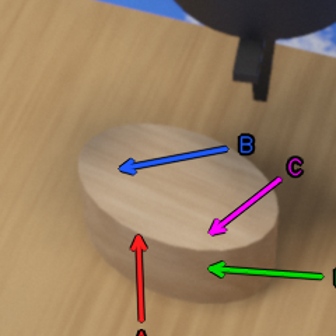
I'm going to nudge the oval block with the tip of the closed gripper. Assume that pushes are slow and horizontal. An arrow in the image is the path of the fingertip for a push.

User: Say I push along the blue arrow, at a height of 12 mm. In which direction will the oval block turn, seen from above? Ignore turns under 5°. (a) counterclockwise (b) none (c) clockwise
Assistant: a

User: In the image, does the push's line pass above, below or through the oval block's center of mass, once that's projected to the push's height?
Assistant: Above it

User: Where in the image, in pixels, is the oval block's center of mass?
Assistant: (177, 213)

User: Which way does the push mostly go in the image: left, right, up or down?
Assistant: left

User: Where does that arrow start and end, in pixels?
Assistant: From (225, 148) to (121, 168)
